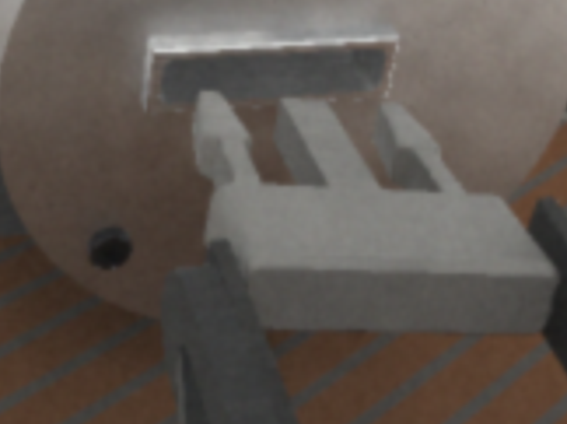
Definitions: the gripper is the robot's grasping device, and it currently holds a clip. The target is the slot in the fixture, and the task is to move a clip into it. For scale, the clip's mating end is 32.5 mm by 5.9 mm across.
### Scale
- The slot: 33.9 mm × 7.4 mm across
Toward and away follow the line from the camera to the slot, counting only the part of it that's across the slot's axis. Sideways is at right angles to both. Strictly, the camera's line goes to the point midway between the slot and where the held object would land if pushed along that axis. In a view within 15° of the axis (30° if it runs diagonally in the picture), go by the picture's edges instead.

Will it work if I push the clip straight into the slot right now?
Not yet. Swing the clip's back end 10° away from the viewer, pivoting on its leading end. Turn it 5° anticlockwise, as seen from its back end. Then push it straight in.
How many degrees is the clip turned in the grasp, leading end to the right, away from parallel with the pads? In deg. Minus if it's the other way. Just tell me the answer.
6
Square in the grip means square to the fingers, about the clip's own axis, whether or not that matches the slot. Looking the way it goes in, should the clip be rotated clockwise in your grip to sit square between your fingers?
No
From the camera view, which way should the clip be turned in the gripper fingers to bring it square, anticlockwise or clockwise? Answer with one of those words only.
anticlockwise
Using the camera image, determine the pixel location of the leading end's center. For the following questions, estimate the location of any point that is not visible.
(298, 117)
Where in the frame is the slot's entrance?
(275, 75)
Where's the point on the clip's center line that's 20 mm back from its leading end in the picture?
(343, 197)
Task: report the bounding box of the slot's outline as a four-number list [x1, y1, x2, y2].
[158, 47, 388, 105]
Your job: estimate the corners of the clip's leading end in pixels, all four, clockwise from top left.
(198, 90), (401, 103), (393, 142), (191, 131)
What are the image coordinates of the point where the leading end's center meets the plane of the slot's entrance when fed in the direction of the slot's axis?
(277, 76)
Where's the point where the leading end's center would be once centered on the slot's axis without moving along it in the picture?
(296, 116)
